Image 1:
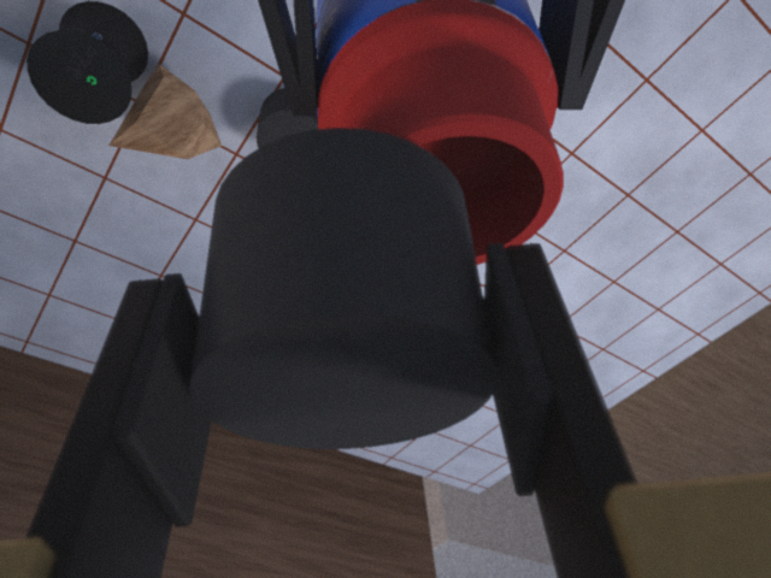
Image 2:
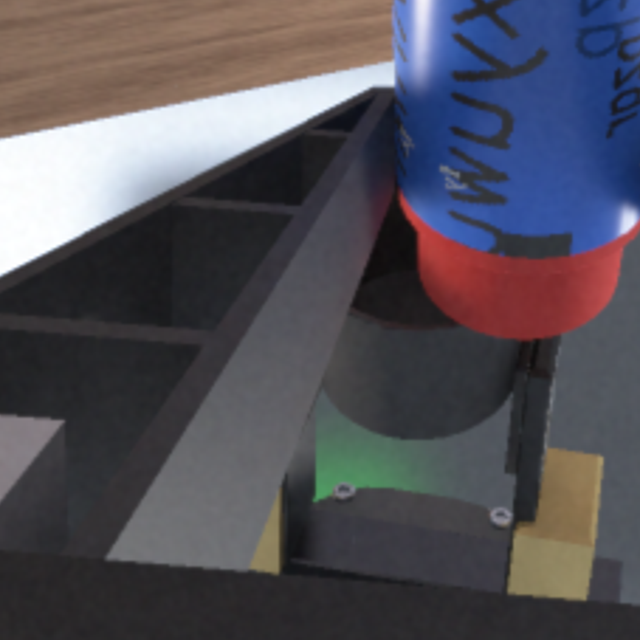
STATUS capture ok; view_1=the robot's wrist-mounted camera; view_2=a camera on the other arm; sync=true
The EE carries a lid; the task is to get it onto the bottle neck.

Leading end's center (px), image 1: (342,224)
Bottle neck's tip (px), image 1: (452,207)
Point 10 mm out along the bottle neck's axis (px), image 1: (462,260)
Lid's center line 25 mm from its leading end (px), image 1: (346,373)
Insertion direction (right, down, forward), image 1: [-0.07, -0.82, 0.57]
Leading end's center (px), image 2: (420,246)
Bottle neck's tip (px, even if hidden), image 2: (518,264)
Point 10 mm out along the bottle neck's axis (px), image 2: (515,305)
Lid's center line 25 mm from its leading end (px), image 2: (419,343)
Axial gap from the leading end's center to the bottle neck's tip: 0.3 mm
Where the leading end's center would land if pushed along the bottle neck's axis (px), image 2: (421,245)
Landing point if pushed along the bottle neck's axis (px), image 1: (342,223)
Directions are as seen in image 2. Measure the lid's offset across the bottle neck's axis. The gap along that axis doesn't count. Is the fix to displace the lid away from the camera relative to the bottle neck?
No
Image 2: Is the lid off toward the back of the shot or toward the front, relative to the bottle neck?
Toward the back
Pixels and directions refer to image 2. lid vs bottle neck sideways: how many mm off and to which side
16.3 mm, left
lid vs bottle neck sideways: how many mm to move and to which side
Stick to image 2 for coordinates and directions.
16.3 mm, right
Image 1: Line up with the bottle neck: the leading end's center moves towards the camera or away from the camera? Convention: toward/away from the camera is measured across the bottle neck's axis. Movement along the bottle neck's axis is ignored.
Towards
